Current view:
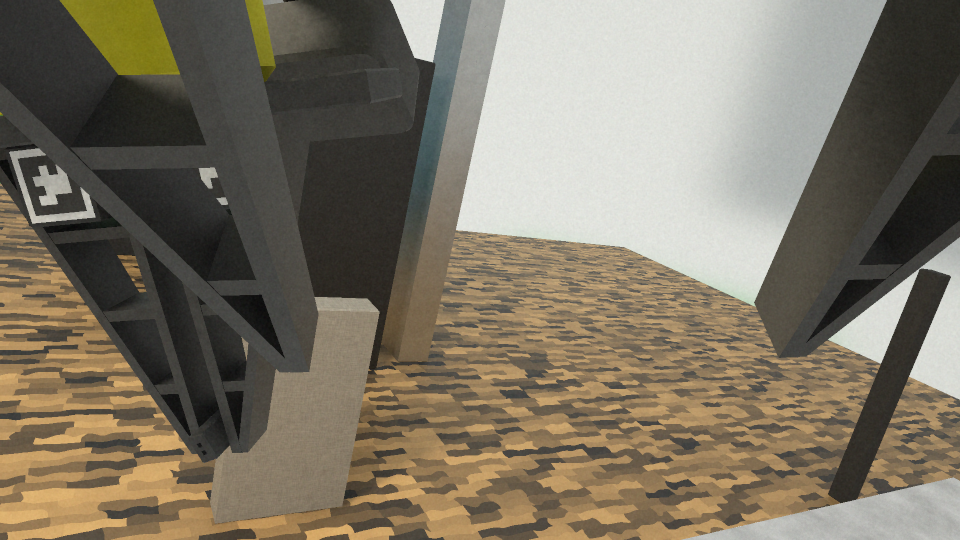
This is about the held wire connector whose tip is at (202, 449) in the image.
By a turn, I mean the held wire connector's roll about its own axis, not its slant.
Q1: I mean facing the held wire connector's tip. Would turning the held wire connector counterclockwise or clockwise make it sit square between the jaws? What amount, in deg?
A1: clockwise, 18°

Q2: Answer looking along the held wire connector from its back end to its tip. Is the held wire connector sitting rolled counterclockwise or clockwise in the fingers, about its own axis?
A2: clockwise
